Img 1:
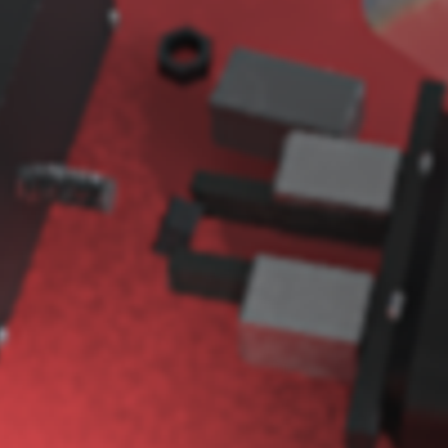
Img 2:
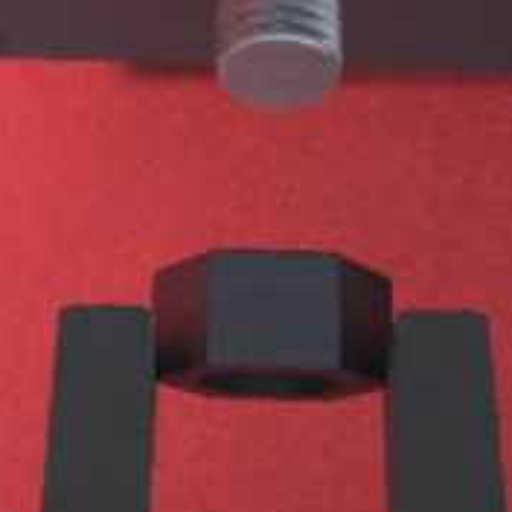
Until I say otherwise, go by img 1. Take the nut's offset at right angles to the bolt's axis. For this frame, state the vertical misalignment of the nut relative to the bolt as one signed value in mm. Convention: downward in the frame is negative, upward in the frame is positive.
-4 mm
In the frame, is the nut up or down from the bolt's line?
It's down from the line in the frame.
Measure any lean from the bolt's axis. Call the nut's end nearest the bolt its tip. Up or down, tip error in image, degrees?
Up 10°
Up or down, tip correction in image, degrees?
Down 10°
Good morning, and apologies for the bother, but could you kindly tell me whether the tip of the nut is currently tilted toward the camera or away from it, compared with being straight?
Toward
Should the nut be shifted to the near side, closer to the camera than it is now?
Yes
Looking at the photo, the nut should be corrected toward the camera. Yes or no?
Yes
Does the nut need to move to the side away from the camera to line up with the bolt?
No
